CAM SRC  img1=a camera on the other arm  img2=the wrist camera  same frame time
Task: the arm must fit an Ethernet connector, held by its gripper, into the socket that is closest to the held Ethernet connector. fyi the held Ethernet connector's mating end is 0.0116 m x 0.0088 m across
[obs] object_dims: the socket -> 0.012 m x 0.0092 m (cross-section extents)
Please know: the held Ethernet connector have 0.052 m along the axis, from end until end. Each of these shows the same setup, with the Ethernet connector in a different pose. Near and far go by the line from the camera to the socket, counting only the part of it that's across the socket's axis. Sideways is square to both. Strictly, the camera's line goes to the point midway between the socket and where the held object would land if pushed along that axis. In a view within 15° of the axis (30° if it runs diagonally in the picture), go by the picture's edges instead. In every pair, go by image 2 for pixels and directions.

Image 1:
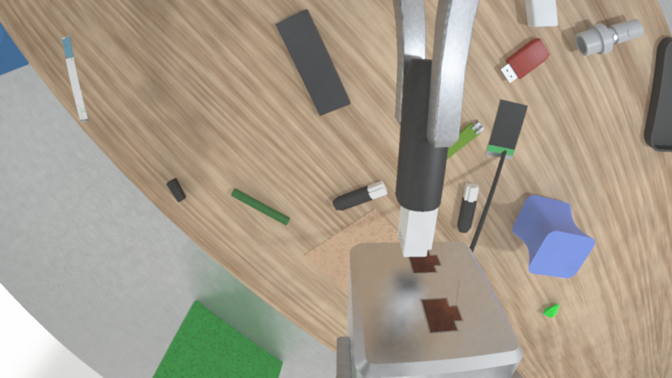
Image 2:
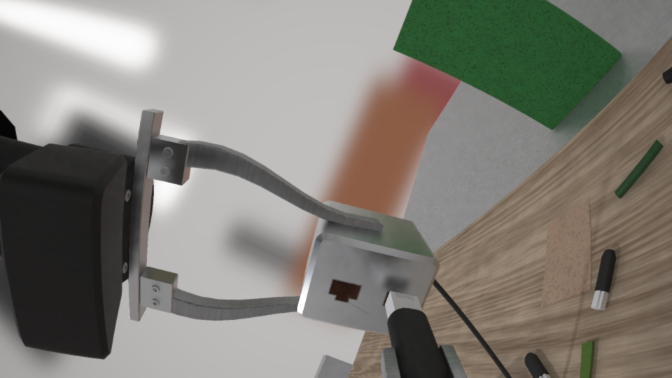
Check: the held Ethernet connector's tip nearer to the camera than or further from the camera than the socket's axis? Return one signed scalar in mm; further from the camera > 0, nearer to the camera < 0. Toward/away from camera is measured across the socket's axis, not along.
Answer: -4.4
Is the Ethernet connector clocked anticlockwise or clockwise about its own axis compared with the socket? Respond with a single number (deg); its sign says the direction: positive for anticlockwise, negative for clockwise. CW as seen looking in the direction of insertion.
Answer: -0.3
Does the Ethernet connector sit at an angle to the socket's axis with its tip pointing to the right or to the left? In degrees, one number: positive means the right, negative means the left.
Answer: 0.3

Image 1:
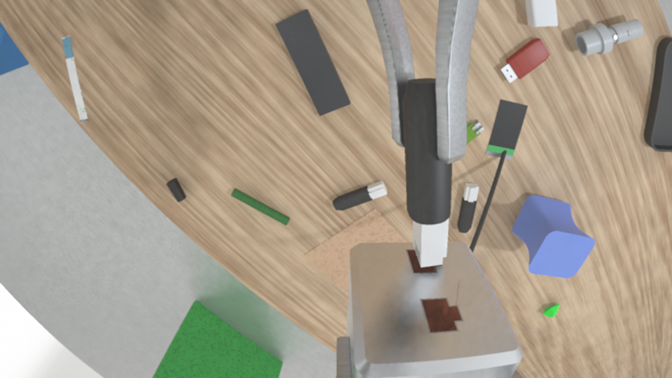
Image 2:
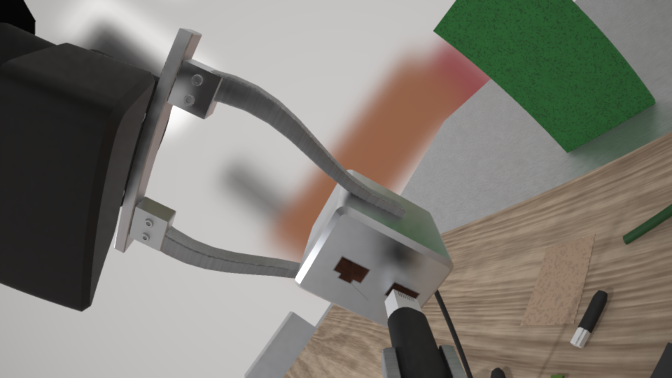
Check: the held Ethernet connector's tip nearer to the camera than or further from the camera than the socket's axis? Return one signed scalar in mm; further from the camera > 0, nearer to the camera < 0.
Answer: 1.5
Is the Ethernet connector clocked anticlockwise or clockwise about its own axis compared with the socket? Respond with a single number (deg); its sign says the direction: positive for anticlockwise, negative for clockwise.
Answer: 0.9
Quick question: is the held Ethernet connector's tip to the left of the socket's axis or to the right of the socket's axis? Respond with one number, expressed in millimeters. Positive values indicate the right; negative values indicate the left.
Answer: -0.9
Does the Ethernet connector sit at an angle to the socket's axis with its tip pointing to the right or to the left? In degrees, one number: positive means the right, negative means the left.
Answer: -4.5

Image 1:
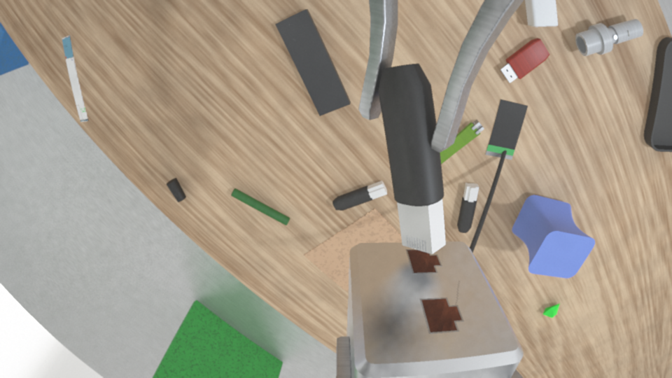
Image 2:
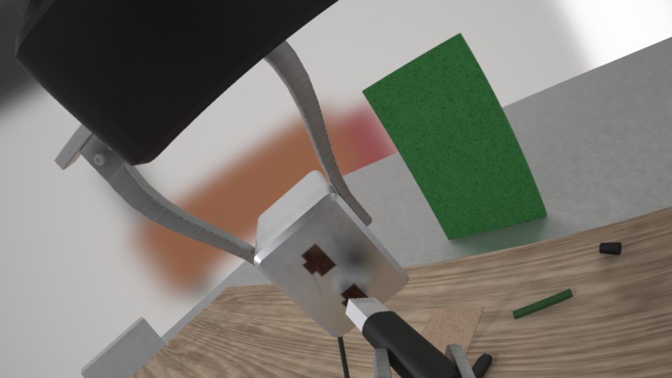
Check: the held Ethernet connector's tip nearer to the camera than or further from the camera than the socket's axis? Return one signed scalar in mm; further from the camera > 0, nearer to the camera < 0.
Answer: -0.1
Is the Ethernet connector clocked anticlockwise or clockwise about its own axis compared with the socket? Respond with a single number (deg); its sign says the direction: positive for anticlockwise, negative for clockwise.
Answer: 38.9
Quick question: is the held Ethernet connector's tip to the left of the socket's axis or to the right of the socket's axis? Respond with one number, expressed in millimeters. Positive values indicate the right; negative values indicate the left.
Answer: 0.0
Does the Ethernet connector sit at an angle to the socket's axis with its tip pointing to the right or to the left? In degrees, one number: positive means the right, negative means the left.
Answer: -12.6

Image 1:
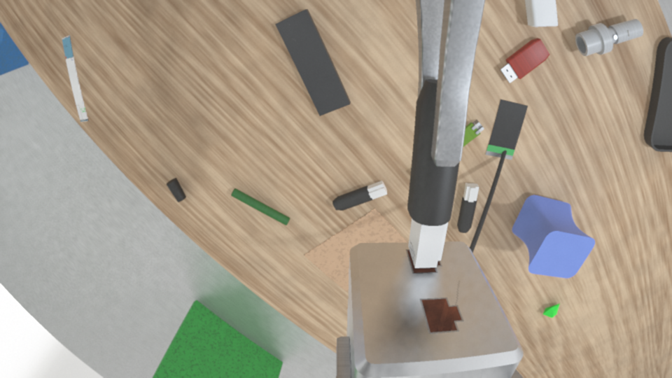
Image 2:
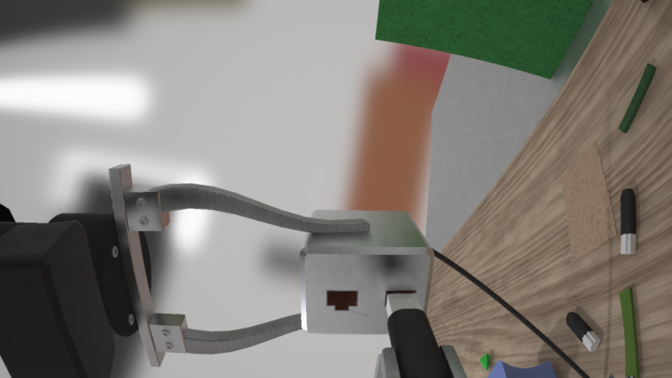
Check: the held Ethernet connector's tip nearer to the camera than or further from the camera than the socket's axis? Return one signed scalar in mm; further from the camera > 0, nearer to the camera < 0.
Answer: 0.0
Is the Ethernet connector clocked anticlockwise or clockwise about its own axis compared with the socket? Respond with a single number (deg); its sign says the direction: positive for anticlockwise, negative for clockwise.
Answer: 0.0
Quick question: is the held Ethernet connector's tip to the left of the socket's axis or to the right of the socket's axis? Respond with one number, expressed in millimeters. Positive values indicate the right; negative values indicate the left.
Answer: 0.0
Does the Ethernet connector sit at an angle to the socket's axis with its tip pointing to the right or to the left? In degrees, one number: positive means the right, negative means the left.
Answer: 0.0

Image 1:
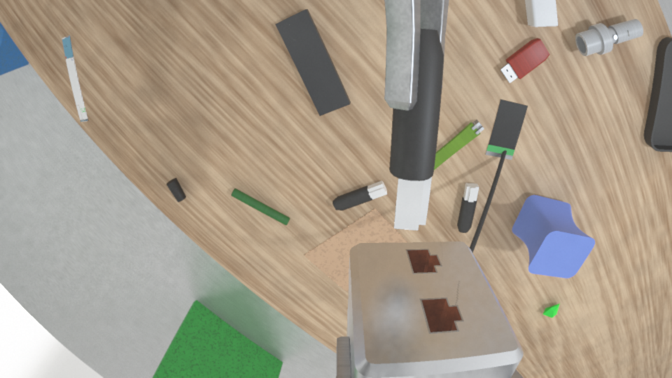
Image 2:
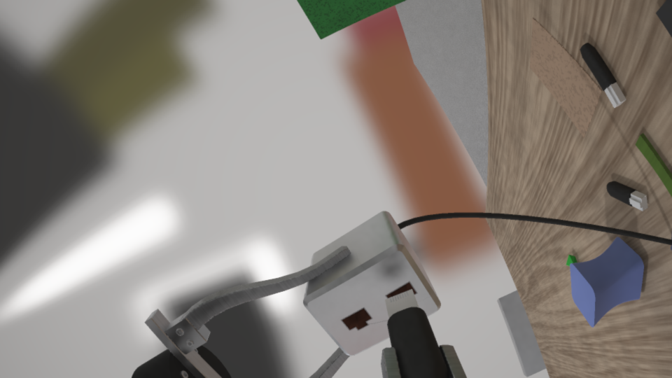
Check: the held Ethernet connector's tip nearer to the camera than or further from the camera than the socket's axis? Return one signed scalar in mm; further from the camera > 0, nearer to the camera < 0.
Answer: -6.2
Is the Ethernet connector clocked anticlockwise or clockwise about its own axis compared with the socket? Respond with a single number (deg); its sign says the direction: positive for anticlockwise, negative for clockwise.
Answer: -10.4
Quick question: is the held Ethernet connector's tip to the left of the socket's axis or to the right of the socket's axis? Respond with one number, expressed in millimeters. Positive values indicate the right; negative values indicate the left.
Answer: -0.9
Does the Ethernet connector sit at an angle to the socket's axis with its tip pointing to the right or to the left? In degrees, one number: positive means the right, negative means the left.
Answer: 0.0

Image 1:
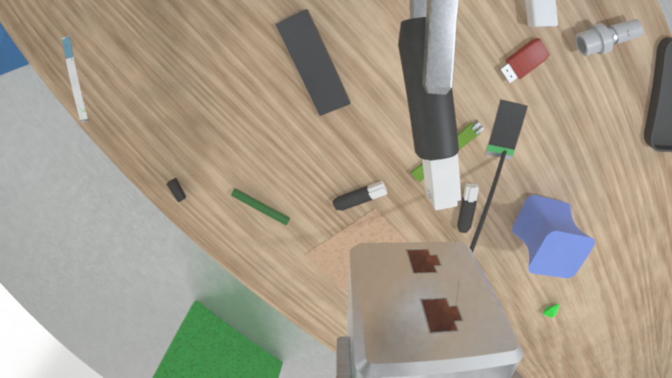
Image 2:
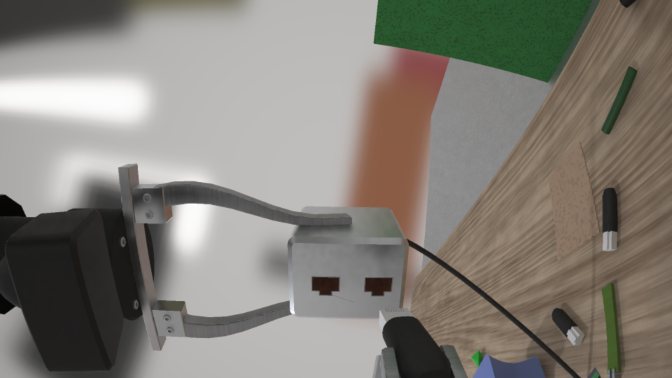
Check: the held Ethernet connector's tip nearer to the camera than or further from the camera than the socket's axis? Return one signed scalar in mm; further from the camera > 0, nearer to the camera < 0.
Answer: 5.9
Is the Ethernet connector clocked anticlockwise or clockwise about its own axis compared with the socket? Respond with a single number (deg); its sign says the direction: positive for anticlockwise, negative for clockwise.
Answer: 0.0
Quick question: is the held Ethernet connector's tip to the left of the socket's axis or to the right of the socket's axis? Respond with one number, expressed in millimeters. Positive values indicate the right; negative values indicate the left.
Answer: 3.2
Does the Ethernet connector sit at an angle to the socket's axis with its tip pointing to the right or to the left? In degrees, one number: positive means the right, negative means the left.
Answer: -6.8
